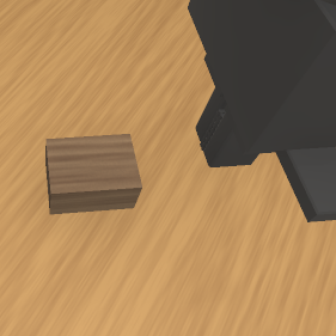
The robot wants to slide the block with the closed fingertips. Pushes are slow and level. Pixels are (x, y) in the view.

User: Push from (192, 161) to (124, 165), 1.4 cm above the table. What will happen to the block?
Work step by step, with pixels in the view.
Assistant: In the view, it goes mostly left.
The center of mass is at (90, 173). Projected to the push's height, it's at (91, 168).
The push's line passes through the center of mass.
Pushing left, through the center of mass, slides it with almost no turn.
Answer: It slides along with almost no turn.
